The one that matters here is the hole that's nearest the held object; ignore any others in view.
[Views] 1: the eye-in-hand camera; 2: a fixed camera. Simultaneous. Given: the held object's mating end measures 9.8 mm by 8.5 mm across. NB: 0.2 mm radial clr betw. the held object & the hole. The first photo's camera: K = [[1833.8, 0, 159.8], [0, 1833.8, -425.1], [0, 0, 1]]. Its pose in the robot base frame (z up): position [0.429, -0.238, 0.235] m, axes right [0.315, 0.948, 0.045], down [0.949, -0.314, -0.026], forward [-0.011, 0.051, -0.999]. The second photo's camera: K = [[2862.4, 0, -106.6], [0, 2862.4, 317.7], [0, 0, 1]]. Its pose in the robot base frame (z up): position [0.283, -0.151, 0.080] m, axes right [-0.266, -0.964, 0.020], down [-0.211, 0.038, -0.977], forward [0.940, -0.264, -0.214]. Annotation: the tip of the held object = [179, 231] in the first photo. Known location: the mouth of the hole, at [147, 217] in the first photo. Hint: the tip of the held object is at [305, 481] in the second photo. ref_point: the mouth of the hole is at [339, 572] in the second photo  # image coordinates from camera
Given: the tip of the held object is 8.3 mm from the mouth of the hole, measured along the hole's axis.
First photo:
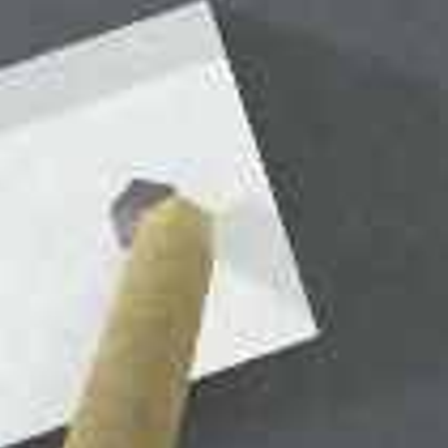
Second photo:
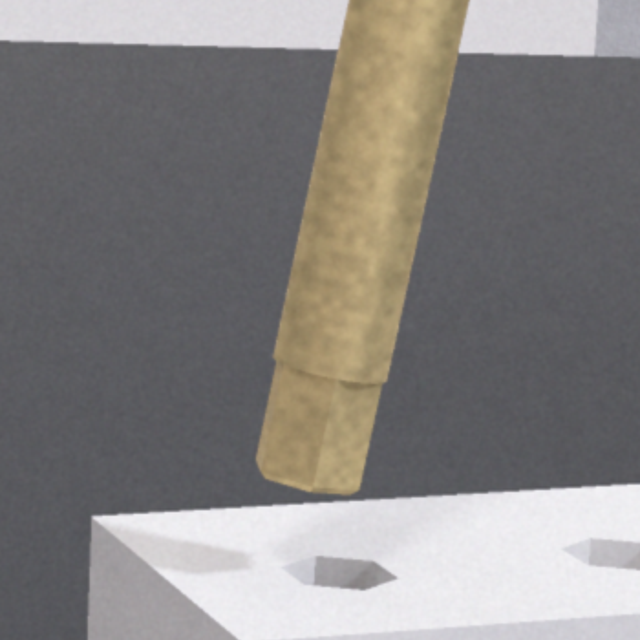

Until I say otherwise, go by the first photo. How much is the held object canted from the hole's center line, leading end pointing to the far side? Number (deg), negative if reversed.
-2

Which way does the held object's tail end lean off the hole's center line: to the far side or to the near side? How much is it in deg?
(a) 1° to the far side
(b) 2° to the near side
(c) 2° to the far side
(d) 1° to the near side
c

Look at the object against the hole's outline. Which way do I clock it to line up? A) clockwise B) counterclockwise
B

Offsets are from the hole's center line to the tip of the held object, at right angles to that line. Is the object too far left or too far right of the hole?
right

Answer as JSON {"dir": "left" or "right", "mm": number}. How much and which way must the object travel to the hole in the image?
{"dir": "left", "mm": 3.5}
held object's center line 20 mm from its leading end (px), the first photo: [159, 302]
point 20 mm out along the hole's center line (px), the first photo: [154, 274]
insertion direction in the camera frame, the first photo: [-0.05, 0.03, 1.00]
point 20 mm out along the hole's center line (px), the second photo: [352, 347]
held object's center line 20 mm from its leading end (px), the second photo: [354, 254]
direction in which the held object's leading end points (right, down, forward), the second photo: [-0.18, 0.97, 0.16]
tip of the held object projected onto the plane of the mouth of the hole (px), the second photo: [300, 574]
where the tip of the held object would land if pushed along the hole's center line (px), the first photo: [175, 209]

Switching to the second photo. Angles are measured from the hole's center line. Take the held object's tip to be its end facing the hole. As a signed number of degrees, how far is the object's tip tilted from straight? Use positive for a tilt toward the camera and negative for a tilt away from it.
+4°

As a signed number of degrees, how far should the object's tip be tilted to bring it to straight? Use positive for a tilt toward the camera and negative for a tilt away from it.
-4°
